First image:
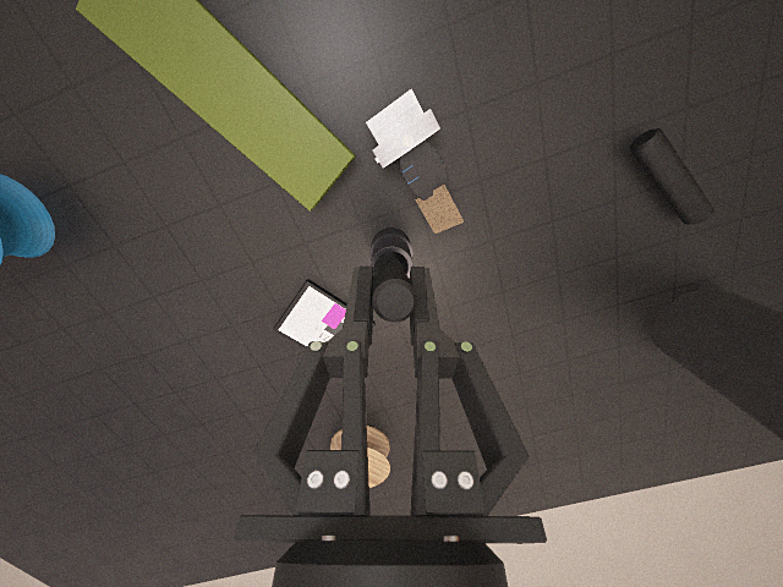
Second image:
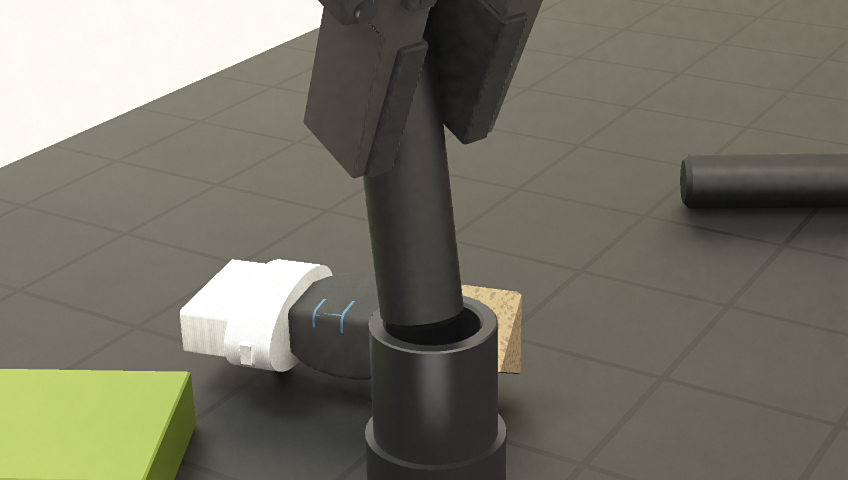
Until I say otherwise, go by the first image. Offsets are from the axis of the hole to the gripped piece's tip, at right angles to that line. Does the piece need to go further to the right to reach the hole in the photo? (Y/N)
Y
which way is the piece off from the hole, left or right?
left
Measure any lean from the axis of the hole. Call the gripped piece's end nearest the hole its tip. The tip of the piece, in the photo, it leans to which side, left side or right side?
left
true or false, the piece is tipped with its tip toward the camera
false
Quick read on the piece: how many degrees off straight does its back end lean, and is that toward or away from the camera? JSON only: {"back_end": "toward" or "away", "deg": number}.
{"back_end": "toward", "deg": 10.4}
